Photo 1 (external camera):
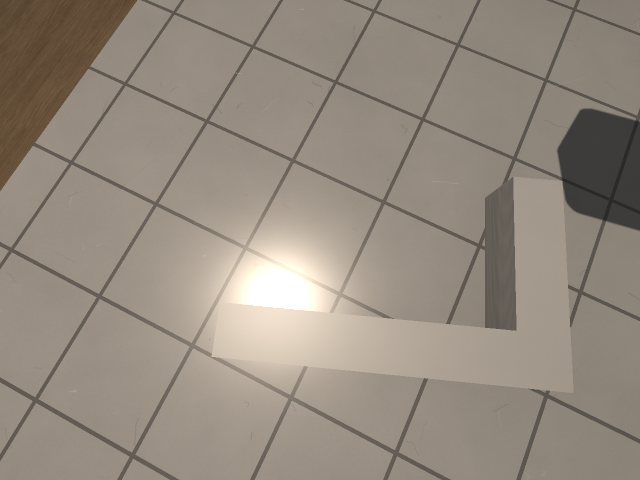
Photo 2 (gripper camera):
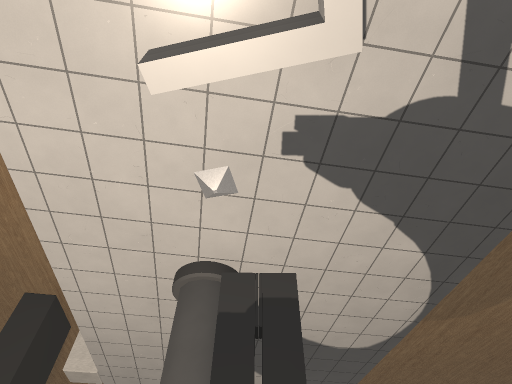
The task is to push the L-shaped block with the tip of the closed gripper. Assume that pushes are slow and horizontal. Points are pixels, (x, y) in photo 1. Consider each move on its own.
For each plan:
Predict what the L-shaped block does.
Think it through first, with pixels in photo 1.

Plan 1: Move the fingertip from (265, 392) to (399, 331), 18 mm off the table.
Center of mass: (430, 315)
The line of the push goes through the center of mass.
The fingertip meets that side 61° from head-on, so it slides along it, and the force ends up left of the center of mass.
That turns it clockwise.
Answer: It slides, and turns clockwise by about 10° (seen from above).

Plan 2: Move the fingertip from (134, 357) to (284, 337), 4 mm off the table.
Center of mass: (430, 315)
Looking along the push, its line passes 1 mm right of the center of mass.
That leaves almost no lever to turn it.
Answer: It slides along with almost no turn.
